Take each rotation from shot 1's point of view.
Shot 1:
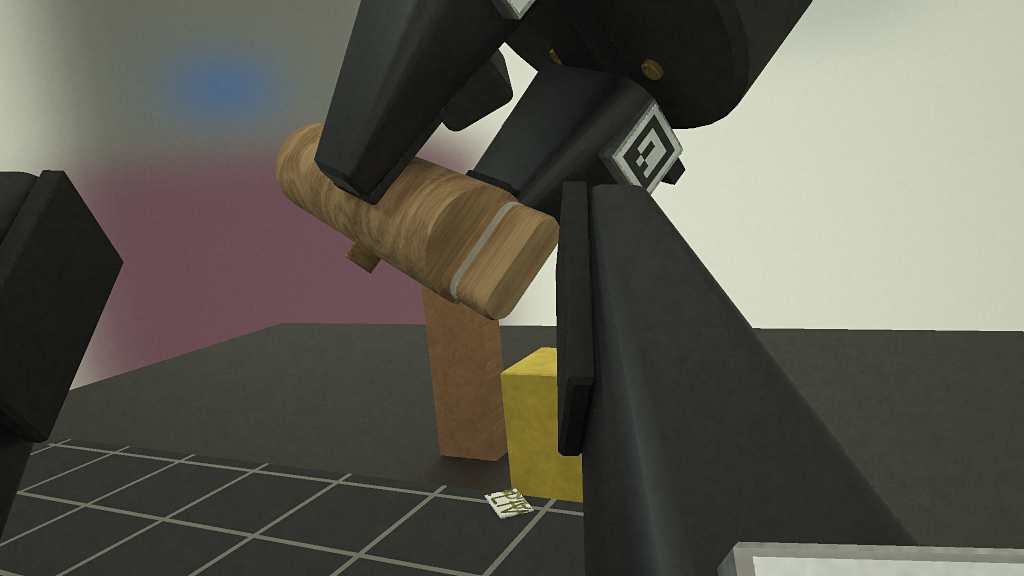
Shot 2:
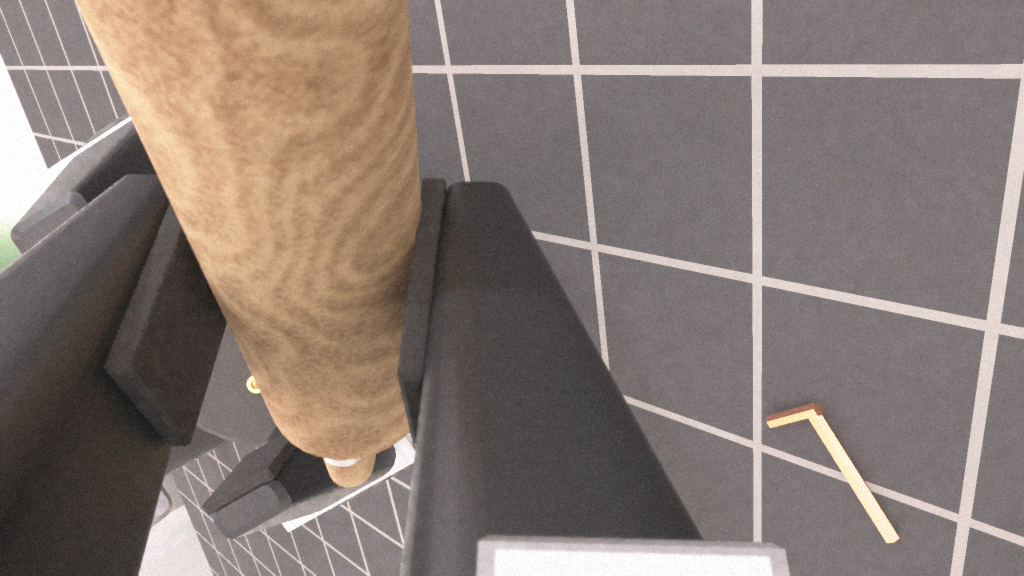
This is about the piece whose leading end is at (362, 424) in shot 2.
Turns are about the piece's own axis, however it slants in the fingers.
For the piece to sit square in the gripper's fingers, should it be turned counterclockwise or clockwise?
clockwise

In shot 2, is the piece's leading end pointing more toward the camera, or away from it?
away

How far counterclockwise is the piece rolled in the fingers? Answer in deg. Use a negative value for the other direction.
4
